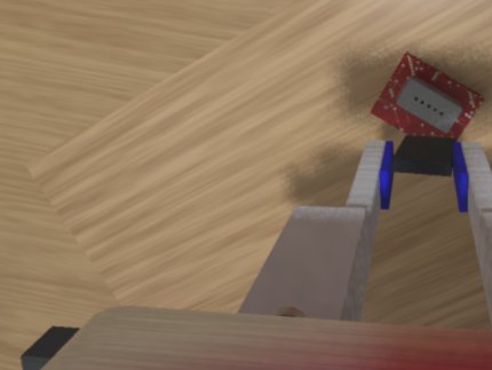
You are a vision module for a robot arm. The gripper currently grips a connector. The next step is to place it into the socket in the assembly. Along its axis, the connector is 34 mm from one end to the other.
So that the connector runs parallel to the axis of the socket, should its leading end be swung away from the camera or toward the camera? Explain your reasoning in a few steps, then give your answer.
Leading end at (432, 135)
30 mm back along its center line: (422, 163)
If it were straight, that would be at (435, 171)
The difference has a component of 7.8 px toward the camera
At about 2.93 px/mm, that's 7.8 / 2.93 = 2.7 mm
Its back end leans asin(2.7 / 30) = 5° that way, so its leading end points away from the camera
Final answer: Toward

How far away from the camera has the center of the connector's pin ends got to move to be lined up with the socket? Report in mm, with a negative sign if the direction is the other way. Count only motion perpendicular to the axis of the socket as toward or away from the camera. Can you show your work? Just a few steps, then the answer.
Leading end at (432, 135), socket at (428, 106)
Gap along the axis ≈ 35.8 mm
Pushed straight in, it lands at (430, 106)
Its miss has a component of 0.7 px away from the camera
Scale that way ≈ 2.01 px/mm
Offset = 0.7 / 2.01 = 0.3 mm
Final answer: -0.3

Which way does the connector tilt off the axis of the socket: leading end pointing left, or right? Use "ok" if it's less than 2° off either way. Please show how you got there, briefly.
Leading end at (432, 135)
30 mm back along its center line: (422, 163)
If it were straight, that would be at (435, 171)
The difference has a component of 12.3 px left
At about 3.14 px/mm, that's 12.3 / 3.14 = 3.9 mm
Its back end leans asin(3.9 / 30) = 7° that way, so its leading end points right
Final answer: Right

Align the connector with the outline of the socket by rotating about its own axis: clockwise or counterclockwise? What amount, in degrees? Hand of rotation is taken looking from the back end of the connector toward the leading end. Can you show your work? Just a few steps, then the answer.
Across its leading end, its midline runs from (413, 134) to (452, 136)
Matched to the socket, that would run from (416, 124) to (449, 146)
So it's rolled about 32° counterclockwise
Final answer: Clockwise, 32°
